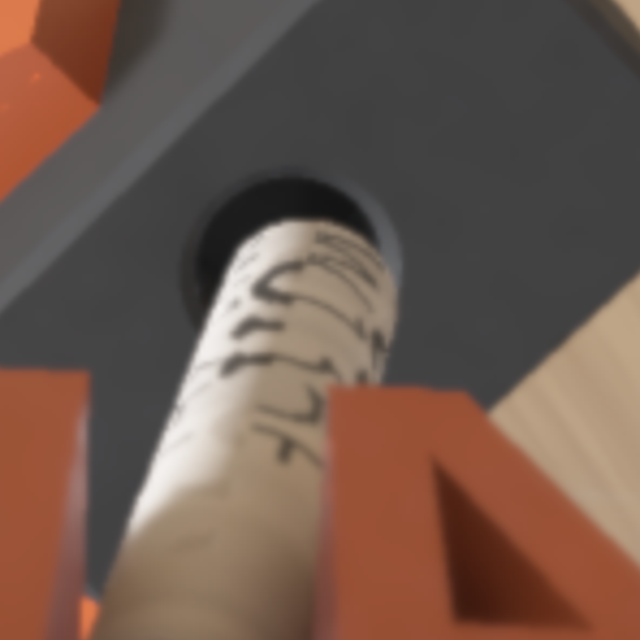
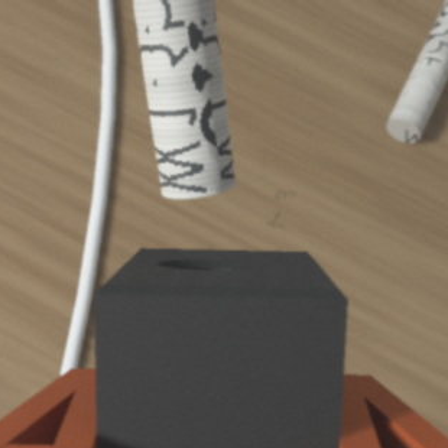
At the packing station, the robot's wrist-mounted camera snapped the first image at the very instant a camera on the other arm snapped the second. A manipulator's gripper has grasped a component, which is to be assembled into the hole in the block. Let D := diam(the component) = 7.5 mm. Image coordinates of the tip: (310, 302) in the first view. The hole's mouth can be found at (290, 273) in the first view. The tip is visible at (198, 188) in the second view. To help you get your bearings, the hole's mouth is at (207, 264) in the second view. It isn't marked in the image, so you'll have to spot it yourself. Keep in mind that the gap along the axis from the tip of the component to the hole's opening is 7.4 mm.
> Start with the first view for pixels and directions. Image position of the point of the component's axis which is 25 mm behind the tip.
(221, 579)
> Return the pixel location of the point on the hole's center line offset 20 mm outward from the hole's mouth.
(347, 451)
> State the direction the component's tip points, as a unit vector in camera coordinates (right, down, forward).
[0.15, -0.46, 0.88]
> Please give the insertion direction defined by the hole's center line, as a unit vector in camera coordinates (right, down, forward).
[-0.09, -0.42, 0.90]
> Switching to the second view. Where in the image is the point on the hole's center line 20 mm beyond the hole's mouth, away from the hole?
(210, 54)
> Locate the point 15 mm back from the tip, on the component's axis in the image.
(177, 28)
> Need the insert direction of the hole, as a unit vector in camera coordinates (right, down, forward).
[-0.02, 0.96, 0.27]
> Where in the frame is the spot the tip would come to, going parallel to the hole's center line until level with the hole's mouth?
(197, 263)
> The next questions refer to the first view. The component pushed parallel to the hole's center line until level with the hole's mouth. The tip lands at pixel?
(291, 243)
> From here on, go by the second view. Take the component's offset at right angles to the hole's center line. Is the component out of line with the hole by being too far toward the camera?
No
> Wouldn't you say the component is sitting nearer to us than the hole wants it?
No
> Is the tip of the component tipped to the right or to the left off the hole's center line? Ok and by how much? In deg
right, 8°
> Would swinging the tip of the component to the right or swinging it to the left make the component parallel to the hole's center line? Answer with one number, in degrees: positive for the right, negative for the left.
-8
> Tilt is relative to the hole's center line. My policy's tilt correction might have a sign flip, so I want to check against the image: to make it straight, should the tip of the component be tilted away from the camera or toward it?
The tip should be tilted toward the camera.
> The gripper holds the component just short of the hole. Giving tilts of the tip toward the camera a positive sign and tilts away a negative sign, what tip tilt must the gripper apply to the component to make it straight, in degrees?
+12°
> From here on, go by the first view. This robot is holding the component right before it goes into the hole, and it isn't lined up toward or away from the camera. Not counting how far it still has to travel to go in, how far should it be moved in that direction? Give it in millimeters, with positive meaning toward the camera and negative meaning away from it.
-1.4 mm
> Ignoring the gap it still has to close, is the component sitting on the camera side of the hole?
Yes
